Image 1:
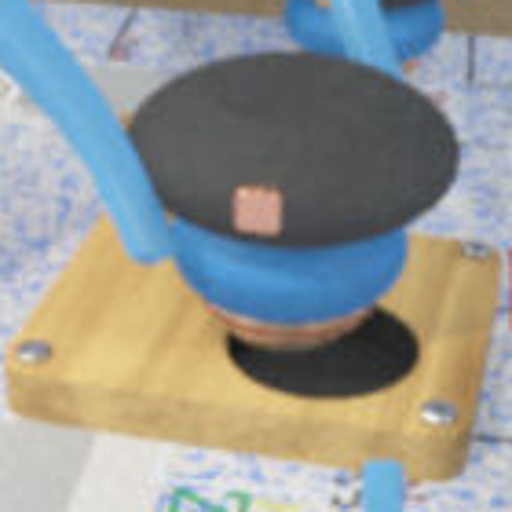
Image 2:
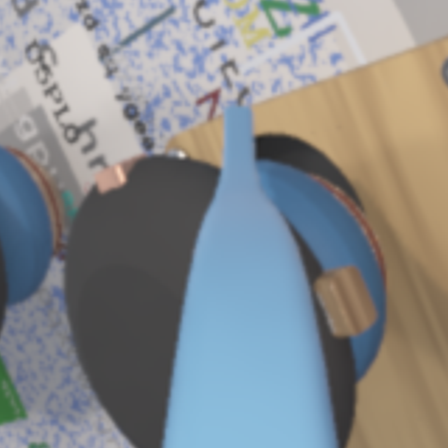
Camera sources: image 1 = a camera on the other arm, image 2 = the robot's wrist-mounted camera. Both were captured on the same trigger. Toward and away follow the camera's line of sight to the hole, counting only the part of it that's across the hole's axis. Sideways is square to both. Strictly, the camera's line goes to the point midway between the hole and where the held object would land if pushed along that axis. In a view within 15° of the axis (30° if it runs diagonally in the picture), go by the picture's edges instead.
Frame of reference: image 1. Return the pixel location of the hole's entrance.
[323, 344]

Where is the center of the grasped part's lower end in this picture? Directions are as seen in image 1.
[285, 318]

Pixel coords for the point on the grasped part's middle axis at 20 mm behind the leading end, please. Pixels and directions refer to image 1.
[290, 221]

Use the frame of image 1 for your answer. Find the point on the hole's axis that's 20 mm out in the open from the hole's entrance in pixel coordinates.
[328, 246]

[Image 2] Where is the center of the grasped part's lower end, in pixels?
[331, 244]

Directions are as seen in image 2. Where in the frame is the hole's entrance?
[293, 222]

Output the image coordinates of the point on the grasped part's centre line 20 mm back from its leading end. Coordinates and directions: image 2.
[260, 291]

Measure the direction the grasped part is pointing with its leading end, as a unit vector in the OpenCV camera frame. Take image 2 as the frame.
[0.66, -0.24, 0.71]

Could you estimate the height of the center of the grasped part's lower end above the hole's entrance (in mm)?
1.0 mm

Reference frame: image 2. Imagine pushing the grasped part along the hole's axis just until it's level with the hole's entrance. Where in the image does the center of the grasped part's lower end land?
[334, 241]

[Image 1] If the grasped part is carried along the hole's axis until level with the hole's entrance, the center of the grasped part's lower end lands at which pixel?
[285, 323]

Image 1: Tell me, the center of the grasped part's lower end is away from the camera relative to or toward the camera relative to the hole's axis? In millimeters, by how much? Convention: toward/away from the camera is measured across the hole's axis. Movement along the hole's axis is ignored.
Away, 6.4 mm

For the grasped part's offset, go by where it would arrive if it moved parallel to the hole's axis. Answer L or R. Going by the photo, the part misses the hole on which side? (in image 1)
L

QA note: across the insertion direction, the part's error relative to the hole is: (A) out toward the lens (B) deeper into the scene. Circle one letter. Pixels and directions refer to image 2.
A
